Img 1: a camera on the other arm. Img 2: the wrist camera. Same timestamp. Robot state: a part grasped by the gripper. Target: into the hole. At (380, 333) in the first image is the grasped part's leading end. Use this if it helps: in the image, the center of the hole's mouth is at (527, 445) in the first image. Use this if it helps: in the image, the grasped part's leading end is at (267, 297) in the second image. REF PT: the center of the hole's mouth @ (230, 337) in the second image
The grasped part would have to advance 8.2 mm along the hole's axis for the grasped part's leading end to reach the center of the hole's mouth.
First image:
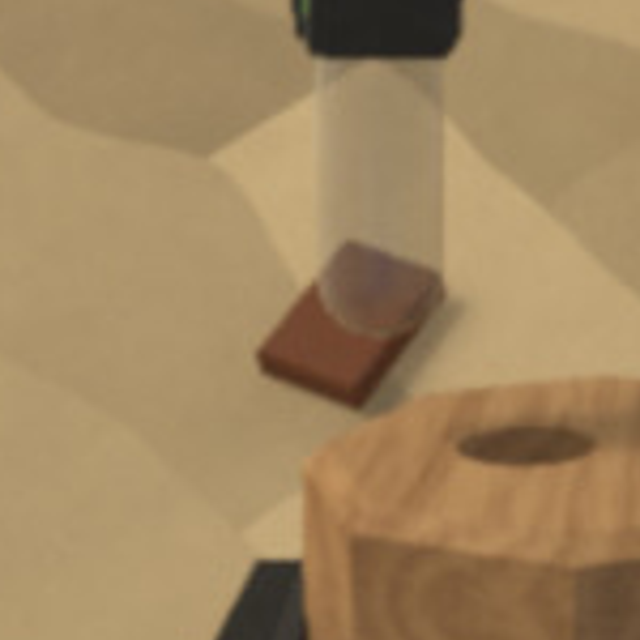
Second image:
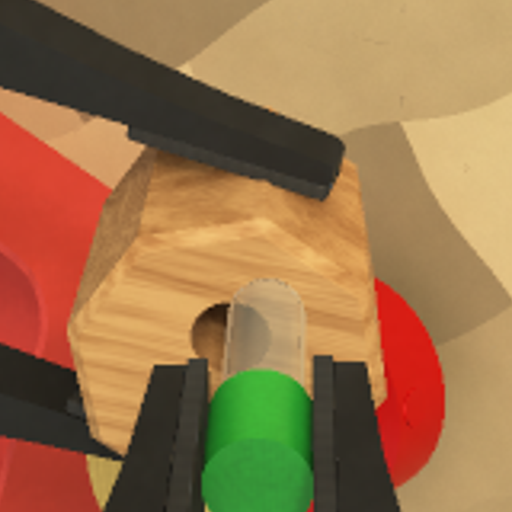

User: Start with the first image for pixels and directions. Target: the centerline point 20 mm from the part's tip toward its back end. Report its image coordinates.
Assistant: (380, 79)

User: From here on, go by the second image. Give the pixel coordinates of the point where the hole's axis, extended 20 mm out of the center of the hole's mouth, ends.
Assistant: (223, 425)

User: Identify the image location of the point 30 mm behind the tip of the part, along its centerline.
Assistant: (259, 442)

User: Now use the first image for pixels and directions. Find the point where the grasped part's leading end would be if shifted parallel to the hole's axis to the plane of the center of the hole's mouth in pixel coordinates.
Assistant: (382, 435)

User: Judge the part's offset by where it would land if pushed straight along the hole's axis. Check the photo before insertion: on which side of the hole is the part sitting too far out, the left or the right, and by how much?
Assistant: The left, 11.1 mm

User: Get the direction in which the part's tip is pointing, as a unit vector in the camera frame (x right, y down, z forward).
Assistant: [-0.01, 0.99, 0.10]

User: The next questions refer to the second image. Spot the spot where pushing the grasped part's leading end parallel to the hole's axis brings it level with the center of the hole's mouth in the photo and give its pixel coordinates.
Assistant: (268, 266)

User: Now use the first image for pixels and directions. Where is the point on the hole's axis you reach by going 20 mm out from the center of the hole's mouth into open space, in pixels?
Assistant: (524, 189)

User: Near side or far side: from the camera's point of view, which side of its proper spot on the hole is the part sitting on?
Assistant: Far side

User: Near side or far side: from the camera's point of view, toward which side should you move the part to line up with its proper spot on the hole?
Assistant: Near side

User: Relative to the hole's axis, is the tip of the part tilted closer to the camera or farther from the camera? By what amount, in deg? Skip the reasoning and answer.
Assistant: 0 deg

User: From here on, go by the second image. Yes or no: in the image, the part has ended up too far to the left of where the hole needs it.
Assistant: No

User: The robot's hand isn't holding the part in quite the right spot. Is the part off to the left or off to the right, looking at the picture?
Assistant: It's off to the right.
